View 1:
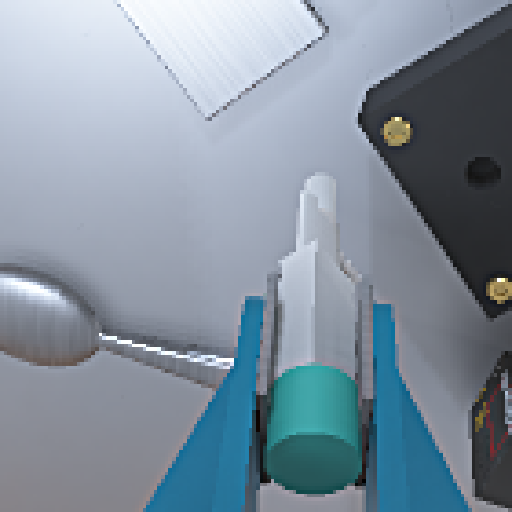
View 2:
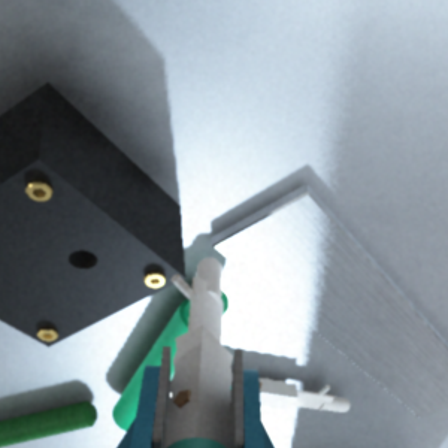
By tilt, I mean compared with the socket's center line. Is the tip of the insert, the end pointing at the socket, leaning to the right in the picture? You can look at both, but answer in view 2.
Yes
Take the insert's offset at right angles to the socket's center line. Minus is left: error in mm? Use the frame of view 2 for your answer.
29.8 mm
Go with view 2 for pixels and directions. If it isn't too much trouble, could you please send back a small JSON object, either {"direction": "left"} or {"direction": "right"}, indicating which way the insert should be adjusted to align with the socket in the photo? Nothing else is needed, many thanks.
{"direction": "left"}
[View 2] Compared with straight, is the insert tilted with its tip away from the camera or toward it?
It's tilted with its tip away from the camera.
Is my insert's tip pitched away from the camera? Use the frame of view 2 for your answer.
Yes.
